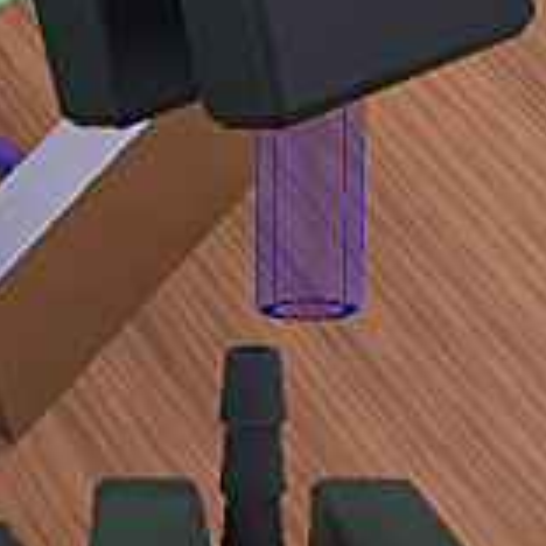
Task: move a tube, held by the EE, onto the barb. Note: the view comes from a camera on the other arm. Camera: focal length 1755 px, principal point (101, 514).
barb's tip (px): (252, 351)
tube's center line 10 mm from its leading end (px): (309, 166)
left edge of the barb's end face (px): (225, 351)
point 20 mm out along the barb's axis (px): (252, 35)
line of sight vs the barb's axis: 77°
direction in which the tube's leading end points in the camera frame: [0.03, 0.95, 0.32]
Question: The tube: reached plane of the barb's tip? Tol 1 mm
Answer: yes
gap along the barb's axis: 0.6 mm
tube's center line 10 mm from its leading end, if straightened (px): (309, 166)
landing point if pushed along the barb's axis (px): (308, 318)
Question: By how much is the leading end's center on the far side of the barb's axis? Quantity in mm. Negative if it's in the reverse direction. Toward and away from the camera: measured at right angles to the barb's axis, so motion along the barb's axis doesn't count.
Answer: 10.0
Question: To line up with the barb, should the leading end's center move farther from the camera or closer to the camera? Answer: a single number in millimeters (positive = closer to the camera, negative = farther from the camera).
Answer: 10.0
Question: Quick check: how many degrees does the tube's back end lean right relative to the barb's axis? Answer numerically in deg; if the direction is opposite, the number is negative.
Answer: 0
